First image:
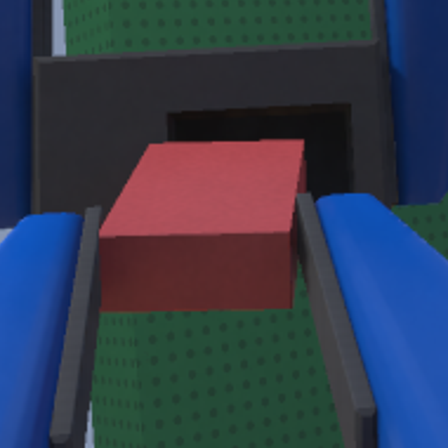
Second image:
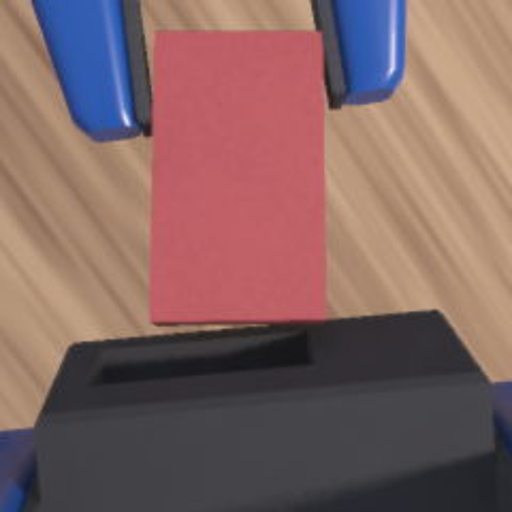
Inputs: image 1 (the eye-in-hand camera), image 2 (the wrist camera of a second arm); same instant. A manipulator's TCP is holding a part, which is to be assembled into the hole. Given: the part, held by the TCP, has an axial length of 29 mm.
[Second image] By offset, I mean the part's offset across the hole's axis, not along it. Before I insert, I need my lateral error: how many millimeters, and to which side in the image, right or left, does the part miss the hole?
4 mm, right
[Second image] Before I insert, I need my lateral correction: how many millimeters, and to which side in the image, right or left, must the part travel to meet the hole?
4 mm, left
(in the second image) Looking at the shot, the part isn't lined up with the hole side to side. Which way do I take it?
Left
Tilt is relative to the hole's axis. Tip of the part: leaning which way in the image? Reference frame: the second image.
Left
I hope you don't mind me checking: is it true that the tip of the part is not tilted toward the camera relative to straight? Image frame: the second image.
No
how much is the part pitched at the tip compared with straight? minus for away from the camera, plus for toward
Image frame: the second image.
+19°
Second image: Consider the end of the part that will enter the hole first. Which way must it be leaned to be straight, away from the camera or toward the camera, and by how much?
Away from the camera, 19°
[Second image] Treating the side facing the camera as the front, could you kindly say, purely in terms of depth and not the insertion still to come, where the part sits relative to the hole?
Behind it
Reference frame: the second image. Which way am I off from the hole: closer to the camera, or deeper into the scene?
Deeper into the scene.
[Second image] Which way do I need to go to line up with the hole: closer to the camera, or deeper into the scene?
Closer to the camera.
